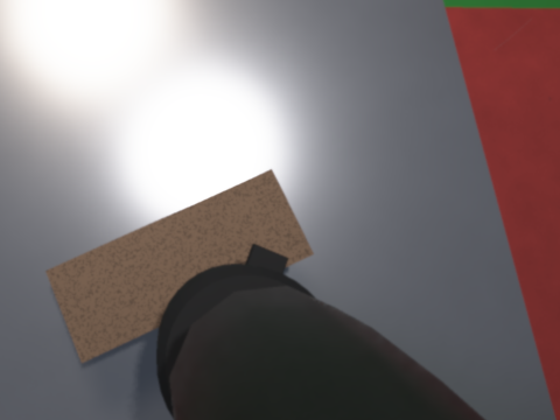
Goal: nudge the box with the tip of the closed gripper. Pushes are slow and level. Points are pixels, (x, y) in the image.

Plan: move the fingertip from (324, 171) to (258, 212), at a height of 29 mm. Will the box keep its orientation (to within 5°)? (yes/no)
yes
